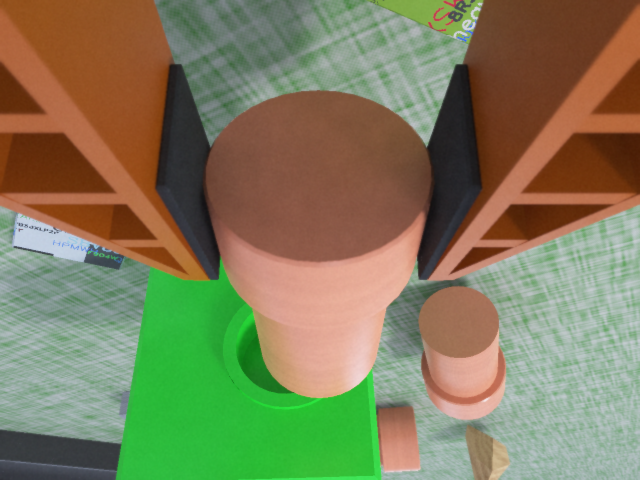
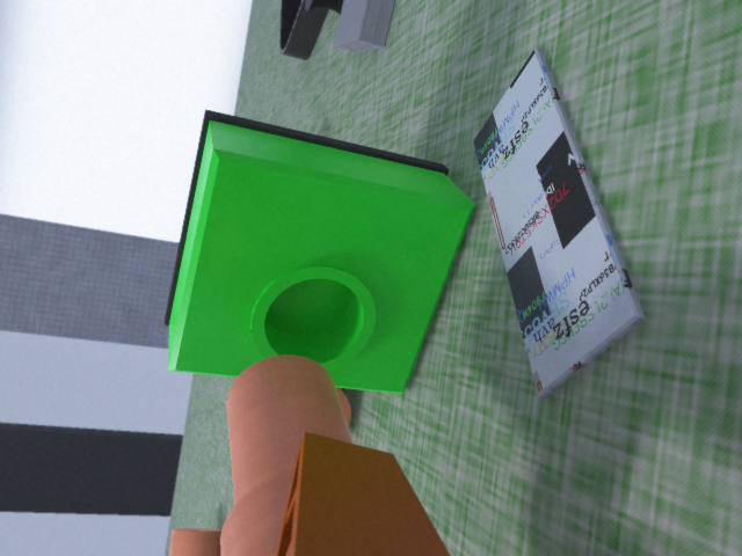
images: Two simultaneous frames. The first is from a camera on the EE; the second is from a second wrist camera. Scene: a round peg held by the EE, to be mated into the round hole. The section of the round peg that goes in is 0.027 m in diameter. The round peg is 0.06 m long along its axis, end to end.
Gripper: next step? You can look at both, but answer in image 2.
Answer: Move the round peg 13.3 mm to the right and 3.2 mm nearer to the camera. Then slide it straight in.
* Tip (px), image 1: (319, 340)
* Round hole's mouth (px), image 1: (286, 343)
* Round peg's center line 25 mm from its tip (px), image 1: (319, 286)
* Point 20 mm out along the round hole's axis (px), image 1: (283, 310)
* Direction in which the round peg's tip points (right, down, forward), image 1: [0.00, 0.57, 0.82]
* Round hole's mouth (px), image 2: (314, 323)
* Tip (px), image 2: (282, 400)
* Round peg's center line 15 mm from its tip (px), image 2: (290, 441)
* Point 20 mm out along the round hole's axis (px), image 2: (327, 363)
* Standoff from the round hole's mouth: 25.3 mm
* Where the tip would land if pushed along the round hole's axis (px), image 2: (271, 344)
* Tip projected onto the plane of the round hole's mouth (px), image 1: (319, 379)
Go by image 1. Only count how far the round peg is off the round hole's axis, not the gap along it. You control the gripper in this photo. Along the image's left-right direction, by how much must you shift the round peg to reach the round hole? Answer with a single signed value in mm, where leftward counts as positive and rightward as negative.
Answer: +8.2 mm
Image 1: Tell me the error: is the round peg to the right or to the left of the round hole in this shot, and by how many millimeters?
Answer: To the right, 8.2 millimeters
